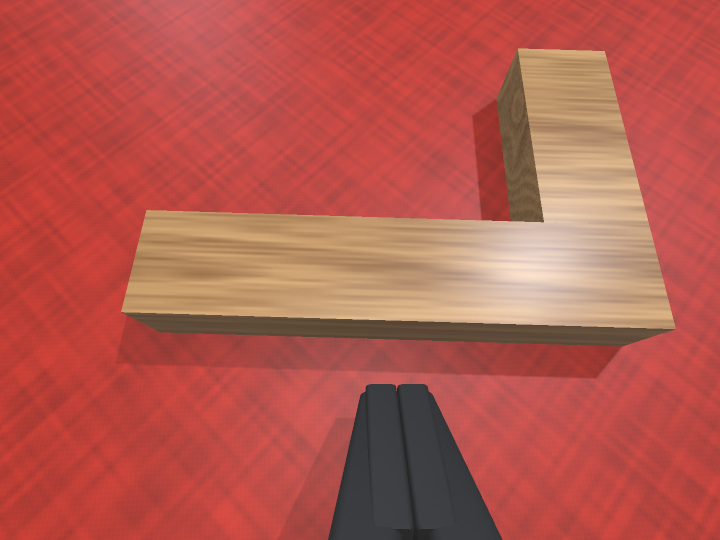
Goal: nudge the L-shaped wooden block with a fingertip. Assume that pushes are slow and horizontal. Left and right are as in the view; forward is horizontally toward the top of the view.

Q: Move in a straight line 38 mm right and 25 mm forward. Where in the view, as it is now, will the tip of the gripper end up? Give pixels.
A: [533, 298]

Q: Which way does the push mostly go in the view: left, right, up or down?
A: right

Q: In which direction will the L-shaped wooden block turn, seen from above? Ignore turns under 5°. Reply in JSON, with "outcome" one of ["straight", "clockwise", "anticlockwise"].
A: {"outcome": "anticlockwise"}
